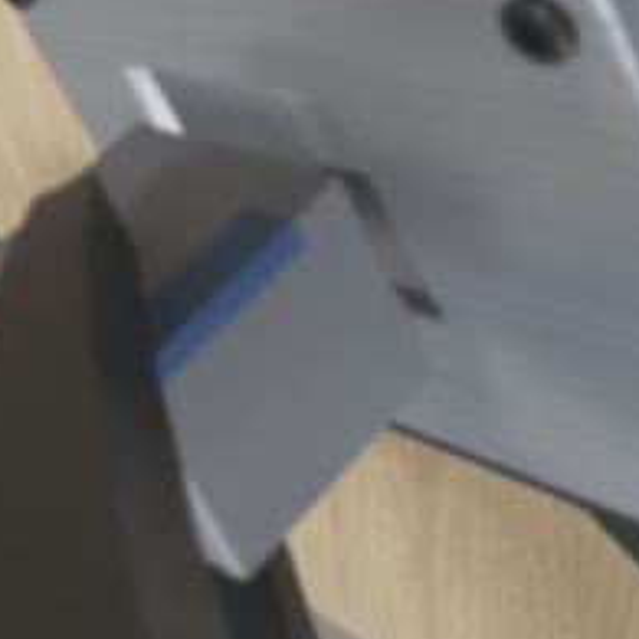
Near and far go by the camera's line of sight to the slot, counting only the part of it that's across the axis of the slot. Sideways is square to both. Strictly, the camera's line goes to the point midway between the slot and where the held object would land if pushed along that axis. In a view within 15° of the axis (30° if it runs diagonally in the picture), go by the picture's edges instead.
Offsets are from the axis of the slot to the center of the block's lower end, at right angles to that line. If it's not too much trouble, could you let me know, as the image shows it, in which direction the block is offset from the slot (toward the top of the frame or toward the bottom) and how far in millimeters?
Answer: Toward the bottom of the frame, 3.8 mm
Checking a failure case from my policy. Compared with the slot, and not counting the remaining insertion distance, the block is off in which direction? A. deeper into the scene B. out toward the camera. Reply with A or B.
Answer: B
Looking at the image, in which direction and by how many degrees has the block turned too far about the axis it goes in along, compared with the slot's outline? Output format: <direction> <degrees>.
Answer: clockwise 3.5
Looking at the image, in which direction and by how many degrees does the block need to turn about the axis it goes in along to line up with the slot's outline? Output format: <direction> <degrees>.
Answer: counterclockwise 3.5
